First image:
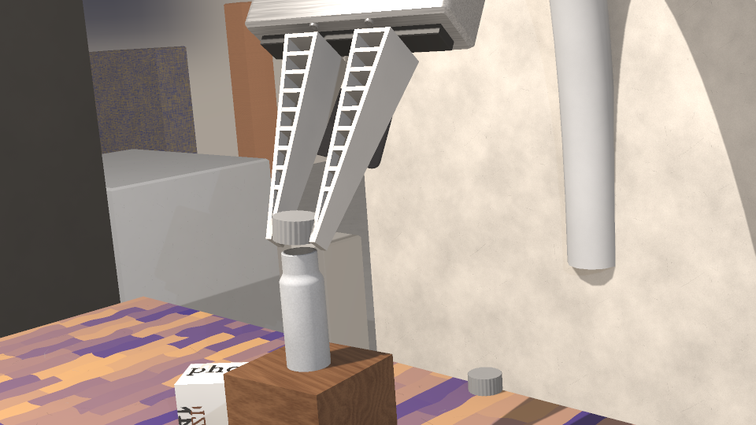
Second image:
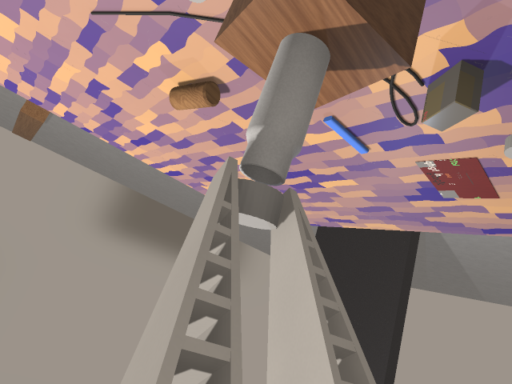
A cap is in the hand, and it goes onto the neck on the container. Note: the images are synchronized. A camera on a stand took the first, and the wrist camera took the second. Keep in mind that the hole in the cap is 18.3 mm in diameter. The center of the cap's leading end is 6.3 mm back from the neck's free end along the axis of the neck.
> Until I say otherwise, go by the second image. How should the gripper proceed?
Swing the cap's tail end 5° to the left, pivoting on its leading end. Move the cap 1.1 mm to the right. Then slide it straight on.
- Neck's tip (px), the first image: (299, 251)
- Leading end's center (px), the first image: (295, 238)
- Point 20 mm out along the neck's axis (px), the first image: (295, 211)
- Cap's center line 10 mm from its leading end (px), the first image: (295, 219)
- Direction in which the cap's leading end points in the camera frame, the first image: [-0.01, 0.97, 0.24]
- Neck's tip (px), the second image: (261, 175)
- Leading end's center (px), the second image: (253, 190)
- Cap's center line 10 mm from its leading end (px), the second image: (246, 216)
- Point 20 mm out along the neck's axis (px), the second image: (243, 226)
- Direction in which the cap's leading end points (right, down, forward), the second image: [0.24, -0.93, 0.28]
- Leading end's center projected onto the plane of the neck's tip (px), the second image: (258, 174)
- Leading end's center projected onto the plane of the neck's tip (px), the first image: (297, 251)
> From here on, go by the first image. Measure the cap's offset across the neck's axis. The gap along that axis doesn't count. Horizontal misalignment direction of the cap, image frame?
left
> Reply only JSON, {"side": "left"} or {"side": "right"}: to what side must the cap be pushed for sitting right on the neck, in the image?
{"side": "right"}
